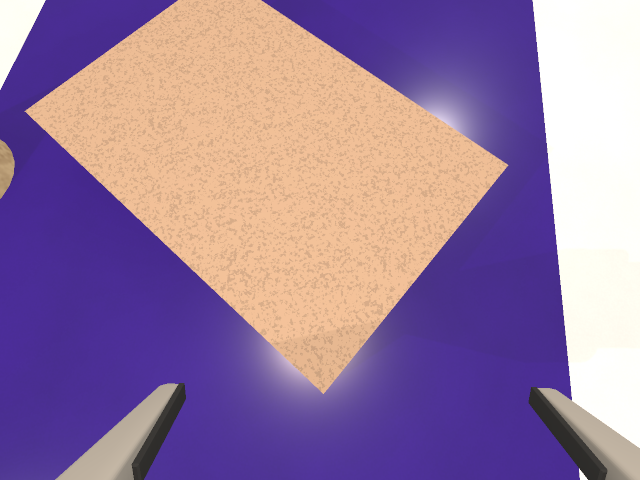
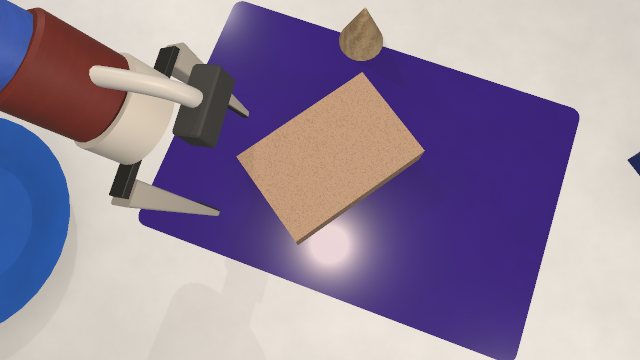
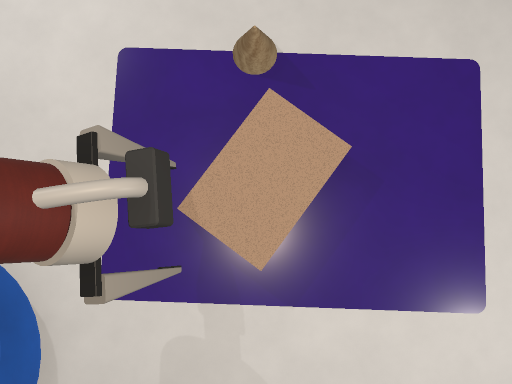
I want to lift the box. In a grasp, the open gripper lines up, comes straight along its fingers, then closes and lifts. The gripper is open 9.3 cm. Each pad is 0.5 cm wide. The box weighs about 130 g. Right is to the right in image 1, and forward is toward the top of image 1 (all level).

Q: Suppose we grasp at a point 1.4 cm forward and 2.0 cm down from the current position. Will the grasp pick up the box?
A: No.
